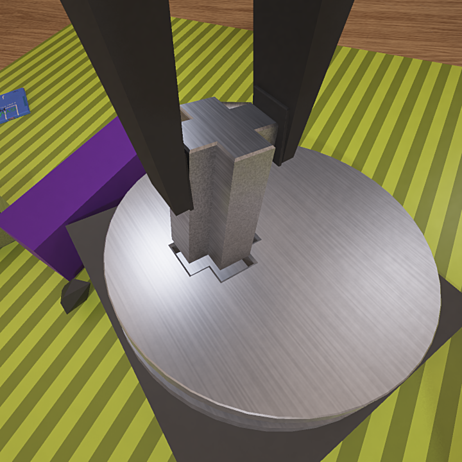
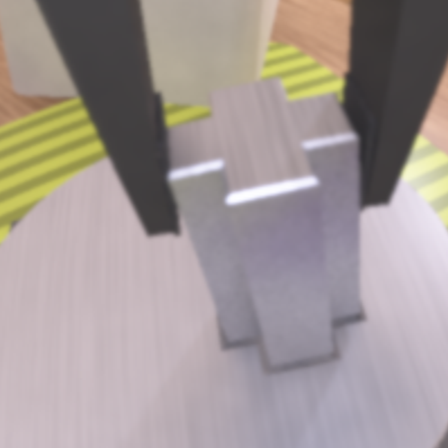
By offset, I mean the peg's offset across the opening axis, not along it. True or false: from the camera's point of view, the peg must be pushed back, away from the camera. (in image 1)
False
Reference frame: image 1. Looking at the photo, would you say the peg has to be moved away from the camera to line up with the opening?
No
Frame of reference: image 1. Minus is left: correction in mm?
0.9 mm
